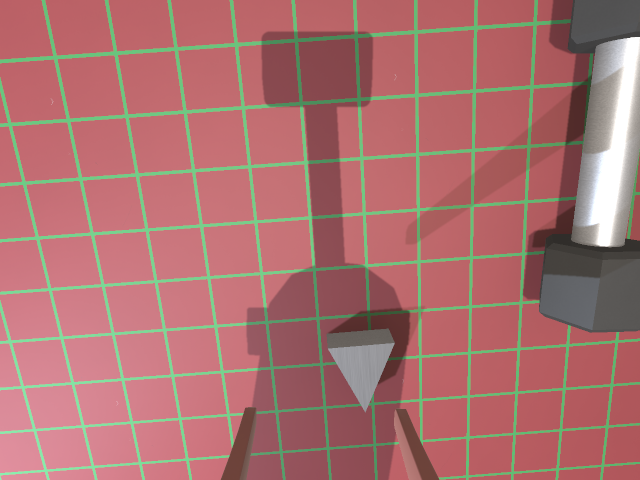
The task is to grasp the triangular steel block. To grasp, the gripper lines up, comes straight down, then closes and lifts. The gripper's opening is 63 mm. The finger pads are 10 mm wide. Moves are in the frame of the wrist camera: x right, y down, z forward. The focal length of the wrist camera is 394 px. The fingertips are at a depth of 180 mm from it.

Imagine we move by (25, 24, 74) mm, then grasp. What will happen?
It's held firmly, and lifts cleanly.

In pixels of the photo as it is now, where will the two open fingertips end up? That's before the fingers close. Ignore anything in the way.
(313, 400) and (410, 401)
